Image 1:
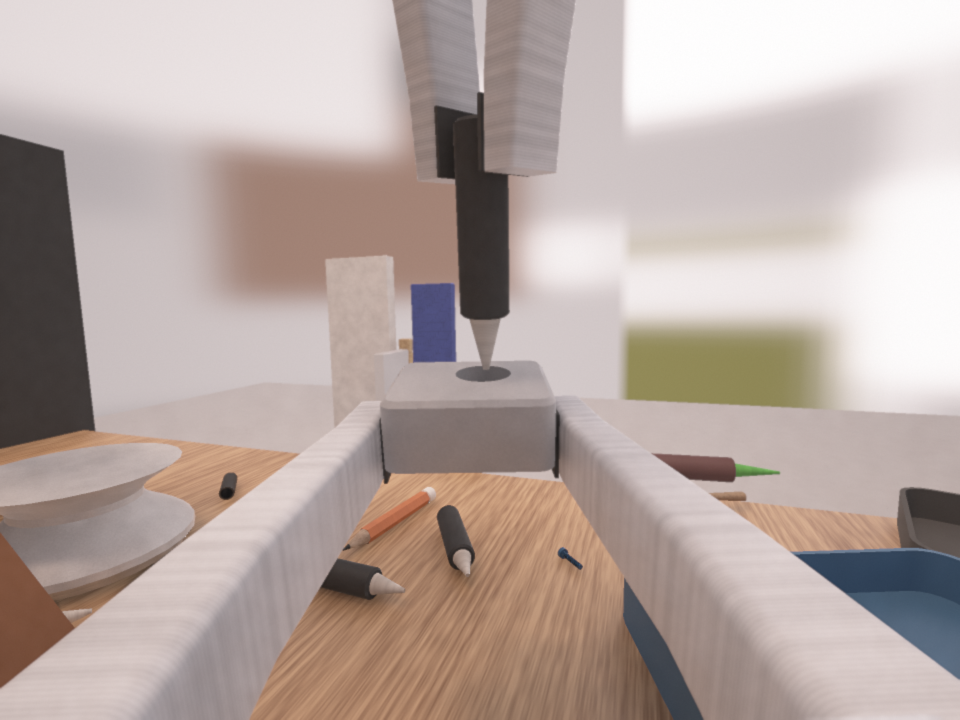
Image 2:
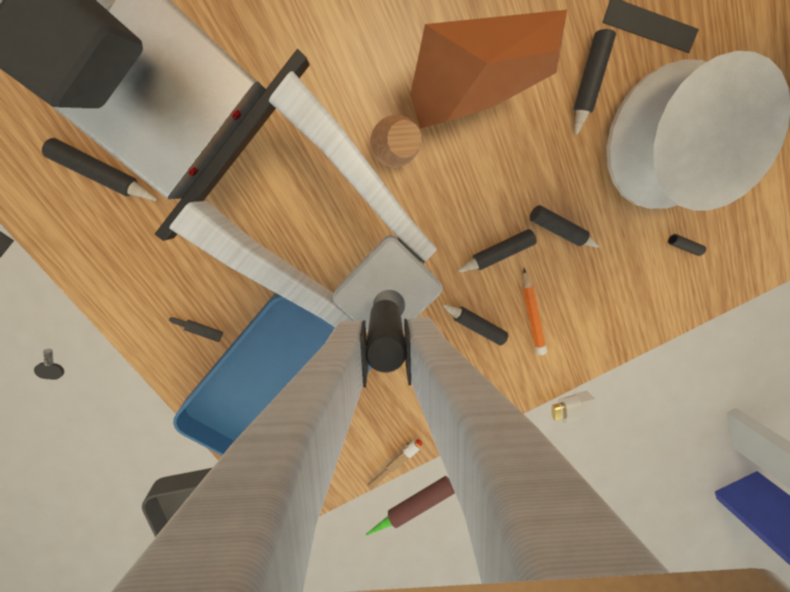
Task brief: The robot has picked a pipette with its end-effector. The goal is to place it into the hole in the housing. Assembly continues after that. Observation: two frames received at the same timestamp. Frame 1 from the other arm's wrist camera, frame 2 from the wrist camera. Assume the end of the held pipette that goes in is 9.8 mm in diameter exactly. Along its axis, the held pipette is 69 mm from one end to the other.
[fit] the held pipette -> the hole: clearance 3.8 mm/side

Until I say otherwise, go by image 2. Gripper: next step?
It's lined up and straight, so slide it straight in.
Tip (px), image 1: (486, 368)
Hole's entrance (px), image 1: (483, 373)
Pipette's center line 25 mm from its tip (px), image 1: (484, 286)
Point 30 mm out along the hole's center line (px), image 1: (481, 275)
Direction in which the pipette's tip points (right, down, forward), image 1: [0.03, 0.96, 0.27]
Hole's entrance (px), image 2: (389, 305)
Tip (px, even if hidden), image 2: (385, 305)
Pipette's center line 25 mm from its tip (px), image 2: (385, 318)
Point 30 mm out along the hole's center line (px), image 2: (390, 322)
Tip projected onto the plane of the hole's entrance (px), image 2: (385, 304)
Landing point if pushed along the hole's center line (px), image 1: (486, 374)
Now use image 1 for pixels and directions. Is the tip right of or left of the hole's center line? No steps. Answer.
Right
